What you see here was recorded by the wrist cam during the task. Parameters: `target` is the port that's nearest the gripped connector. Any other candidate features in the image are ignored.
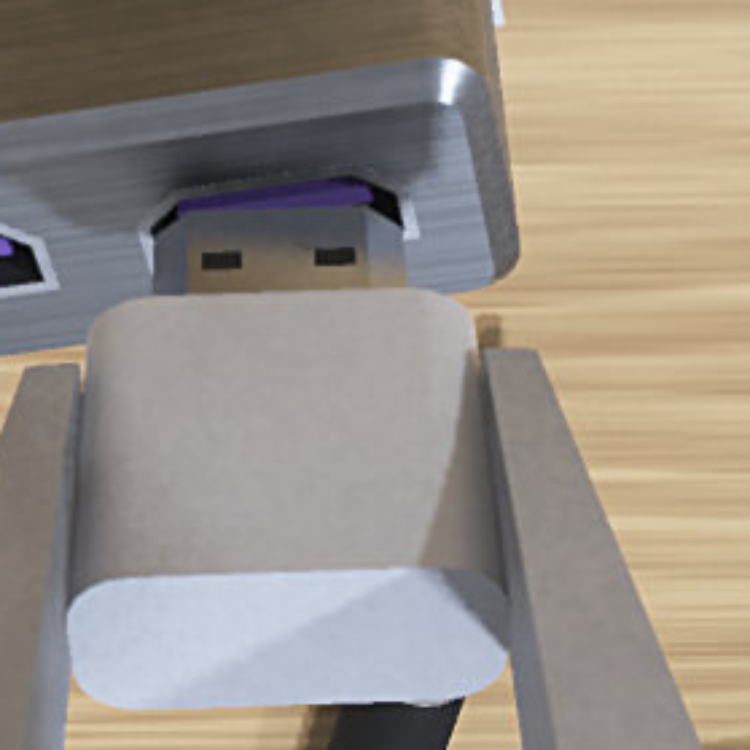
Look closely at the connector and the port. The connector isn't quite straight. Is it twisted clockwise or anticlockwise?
clockwise
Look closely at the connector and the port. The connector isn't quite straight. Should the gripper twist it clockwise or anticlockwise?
anticlockwise
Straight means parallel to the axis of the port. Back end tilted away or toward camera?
toward
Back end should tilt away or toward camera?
away
